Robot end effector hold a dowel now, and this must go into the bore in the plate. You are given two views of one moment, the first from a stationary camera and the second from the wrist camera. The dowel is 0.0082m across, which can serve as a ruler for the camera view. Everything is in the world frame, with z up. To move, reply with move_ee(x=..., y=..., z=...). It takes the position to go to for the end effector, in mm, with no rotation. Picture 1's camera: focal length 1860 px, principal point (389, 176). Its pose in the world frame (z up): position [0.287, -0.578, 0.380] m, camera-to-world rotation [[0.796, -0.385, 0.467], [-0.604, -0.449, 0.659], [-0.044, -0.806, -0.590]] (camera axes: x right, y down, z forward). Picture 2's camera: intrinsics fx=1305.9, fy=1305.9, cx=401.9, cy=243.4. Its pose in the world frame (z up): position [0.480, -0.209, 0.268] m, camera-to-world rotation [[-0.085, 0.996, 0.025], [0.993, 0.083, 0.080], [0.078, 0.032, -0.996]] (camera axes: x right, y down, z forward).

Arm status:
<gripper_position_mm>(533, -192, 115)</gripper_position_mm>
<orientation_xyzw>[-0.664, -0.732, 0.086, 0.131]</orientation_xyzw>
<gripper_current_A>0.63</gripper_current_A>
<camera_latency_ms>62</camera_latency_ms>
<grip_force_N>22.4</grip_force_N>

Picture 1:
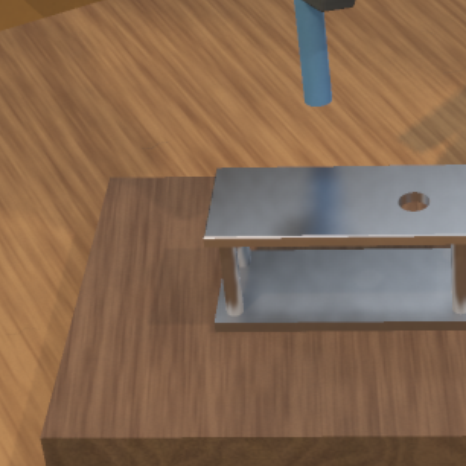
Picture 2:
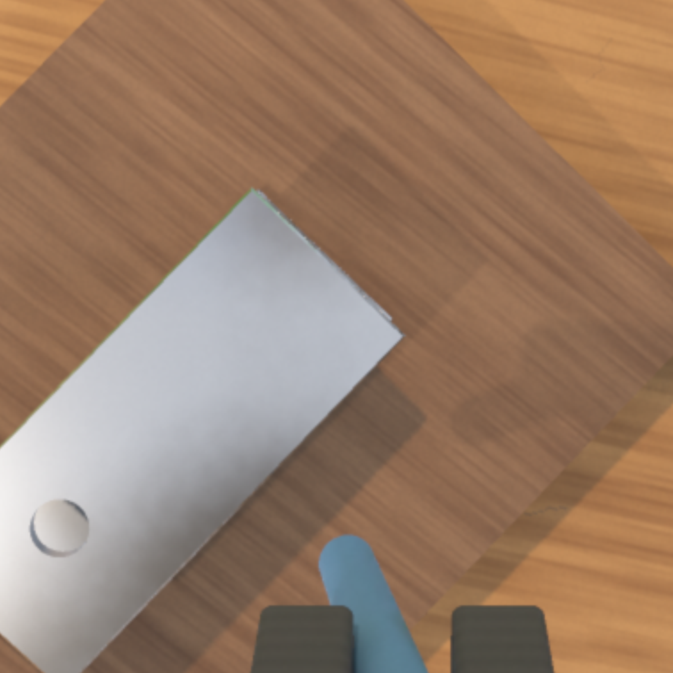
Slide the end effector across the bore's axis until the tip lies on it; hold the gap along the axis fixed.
move_ee(x=534, y=-236, z=115)

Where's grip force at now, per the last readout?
22.4 N
